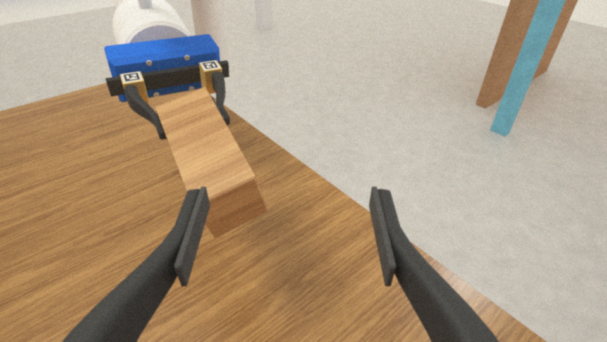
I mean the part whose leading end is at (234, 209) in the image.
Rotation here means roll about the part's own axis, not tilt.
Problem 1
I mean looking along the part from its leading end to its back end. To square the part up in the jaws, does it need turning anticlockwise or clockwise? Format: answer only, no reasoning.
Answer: clockwise
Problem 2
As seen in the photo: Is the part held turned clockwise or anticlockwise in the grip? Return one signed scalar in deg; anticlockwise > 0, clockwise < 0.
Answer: 15
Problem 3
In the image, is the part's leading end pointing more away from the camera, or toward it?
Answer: toward
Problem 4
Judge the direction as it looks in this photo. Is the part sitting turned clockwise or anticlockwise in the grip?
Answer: anticlockwise
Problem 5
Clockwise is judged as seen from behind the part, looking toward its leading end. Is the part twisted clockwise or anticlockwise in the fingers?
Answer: clockwise
